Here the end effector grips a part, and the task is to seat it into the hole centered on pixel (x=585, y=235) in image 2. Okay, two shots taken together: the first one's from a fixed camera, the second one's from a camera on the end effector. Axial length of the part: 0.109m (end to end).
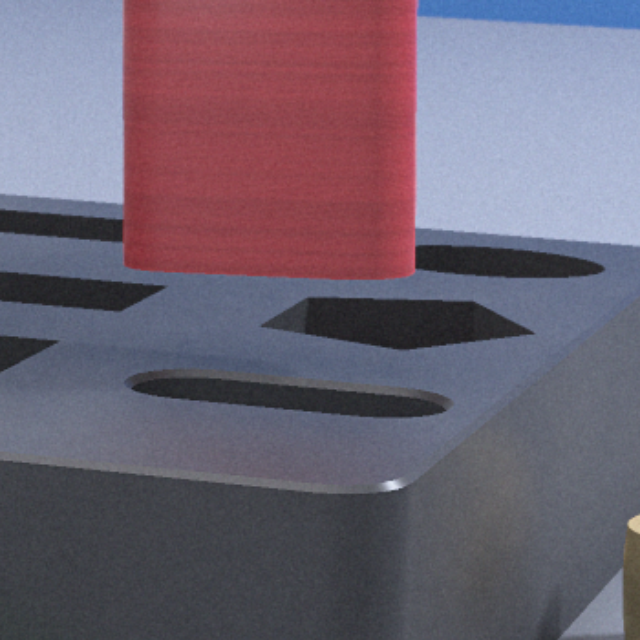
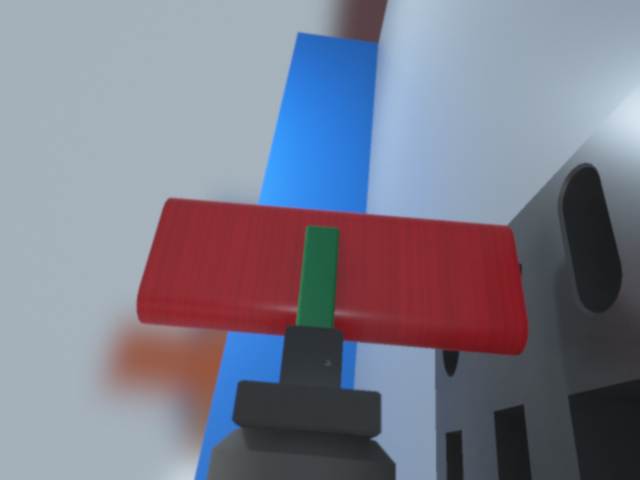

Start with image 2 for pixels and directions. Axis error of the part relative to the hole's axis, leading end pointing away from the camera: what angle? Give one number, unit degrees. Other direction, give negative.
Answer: -1
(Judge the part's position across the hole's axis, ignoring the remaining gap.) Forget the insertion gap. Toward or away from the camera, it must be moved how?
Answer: Toward the camera
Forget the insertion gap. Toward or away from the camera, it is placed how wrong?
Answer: Too far away from the camera
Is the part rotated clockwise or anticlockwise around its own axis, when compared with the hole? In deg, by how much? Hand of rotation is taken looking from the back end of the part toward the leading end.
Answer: 0 degrees
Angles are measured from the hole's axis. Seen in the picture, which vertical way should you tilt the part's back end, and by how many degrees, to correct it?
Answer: Up, 3°
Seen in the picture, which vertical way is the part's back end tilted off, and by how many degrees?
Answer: Down, 3°
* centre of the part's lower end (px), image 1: [268, 268]
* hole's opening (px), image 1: [287, 392]
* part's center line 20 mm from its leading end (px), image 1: [268, 125]
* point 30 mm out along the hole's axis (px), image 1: [294, 173]
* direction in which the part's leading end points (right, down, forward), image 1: [0.00, 0.98, 0.19]
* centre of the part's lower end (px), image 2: [509, 287]
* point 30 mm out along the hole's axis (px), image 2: [479, 220]
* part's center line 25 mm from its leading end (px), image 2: [428, 280]
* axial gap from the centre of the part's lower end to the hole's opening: 13.0 mm
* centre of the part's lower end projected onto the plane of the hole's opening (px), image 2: [550, 292]
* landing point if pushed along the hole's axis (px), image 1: [265, 358]
